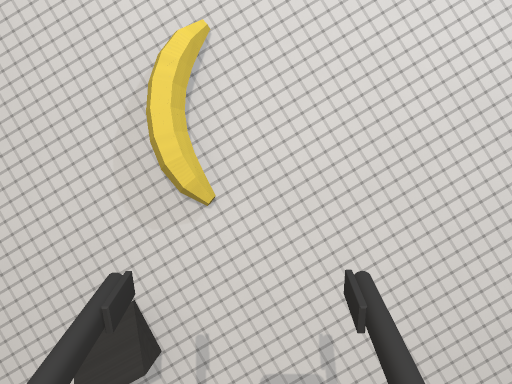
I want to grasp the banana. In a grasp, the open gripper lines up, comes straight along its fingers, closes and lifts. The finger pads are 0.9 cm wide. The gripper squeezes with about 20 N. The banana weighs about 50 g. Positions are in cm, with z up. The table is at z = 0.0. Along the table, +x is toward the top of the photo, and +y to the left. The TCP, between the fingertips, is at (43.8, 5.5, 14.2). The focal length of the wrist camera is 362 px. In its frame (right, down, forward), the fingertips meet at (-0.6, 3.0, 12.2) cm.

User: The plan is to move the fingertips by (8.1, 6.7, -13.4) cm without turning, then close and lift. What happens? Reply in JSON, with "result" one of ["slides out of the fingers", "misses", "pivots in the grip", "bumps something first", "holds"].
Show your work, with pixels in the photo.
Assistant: Open fingertips: (111, 125) and (209, 123)
Their height above the table: 0.9 cm
Way in: clear.
The fingers overlap it by 1.8 cm from their tips.
Width at the pads: 2.7 cm
Once gripped, the pads press on it head-on.
Weight: about 50 g
Center of mass: (175, 111)
The pads can hold that.
Answer: {"result": "holds"}

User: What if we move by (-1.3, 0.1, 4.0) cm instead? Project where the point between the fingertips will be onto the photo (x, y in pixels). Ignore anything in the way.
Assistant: (220, 378)

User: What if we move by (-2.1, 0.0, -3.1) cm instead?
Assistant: (243, 314)

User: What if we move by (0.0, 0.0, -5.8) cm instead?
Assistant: (247, 254)

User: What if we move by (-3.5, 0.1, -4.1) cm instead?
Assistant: (243, 338)

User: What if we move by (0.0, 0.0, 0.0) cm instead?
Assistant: (238, 281)

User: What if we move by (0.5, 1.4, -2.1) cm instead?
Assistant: (207, 255)

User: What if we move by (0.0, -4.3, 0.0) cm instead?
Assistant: (367, 282)
